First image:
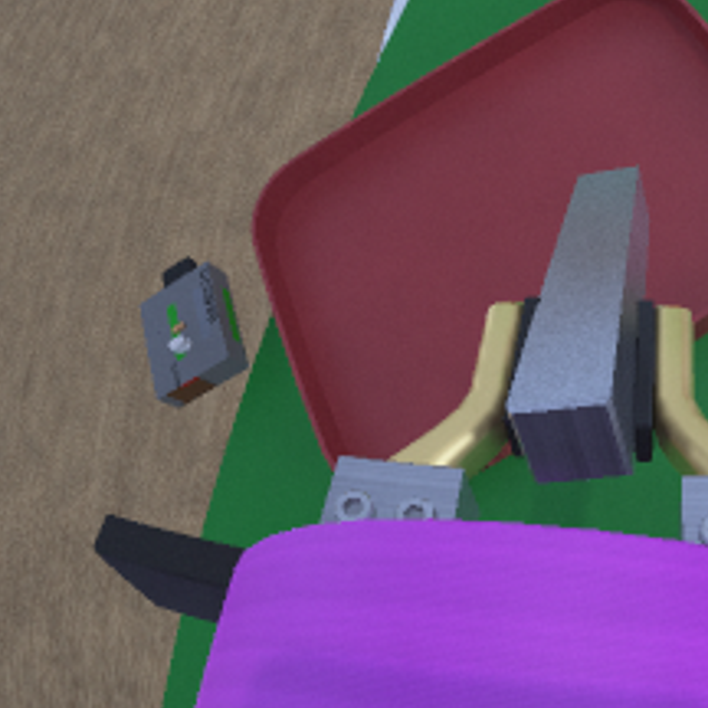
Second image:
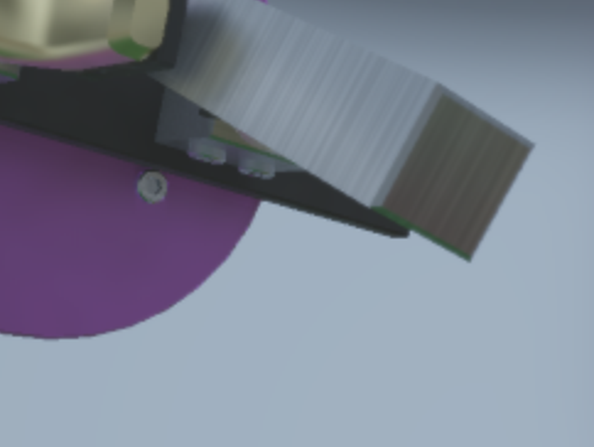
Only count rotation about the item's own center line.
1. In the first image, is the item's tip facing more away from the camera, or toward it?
Away

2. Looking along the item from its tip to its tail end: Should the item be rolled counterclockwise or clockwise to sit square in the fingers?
Counterclockwise

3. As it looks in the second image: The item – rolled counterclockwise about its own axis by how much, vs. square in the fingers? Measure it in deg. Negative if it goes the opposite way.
-10.6
